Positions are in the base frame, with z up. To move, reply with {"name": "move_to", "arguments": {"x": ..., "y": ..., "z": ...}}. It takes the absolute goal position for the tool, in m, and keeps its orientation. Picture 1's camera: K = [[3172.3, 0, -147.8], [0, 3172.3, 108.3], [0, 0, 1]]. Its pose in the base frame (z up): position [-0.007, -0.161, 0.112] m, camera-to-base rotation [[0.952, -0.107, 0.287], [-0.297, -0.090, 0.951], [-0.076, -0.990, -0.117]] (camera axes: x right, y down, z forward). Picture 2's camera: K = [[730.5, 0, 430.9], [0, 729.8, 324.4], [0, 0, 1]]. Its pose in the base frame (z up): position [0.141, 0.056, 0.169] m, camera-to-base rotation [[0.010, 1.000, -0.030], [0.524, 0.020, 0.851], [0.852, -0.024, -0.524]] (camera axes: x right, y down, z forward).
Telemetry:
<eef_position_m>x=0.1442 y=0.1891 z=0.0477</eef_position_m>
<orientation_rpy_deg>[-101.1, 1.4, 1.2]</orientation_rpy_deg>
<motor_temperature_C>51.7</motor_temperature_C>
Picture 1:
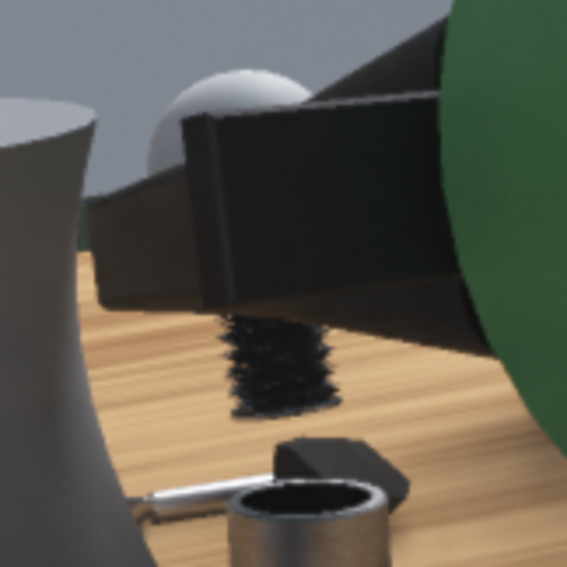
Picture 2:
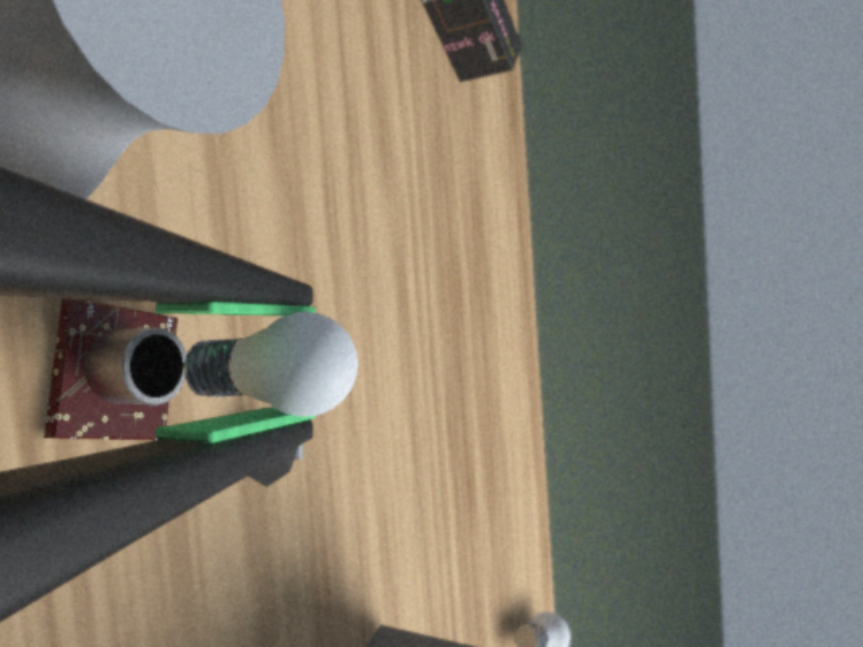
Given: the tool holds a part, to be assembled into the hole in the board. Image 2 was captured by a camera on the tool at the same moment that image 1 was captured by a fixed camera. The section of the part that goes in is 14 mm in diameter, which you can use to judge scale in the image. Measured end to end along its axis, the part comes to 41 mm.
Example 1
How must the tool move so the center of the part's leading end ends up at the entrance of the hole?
{"name": "move_to", "arguments": {"x": 0.1434, "y": 0.1834, "z": 0.0387}}
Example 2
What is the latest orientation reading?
[-101.1, 1.4, 1.2]
